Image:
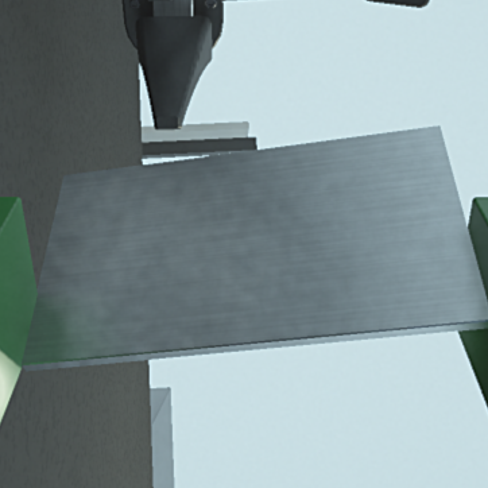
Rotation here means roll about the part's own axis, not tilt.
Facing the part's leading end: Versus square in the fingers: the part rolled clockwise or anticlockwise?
clockwise
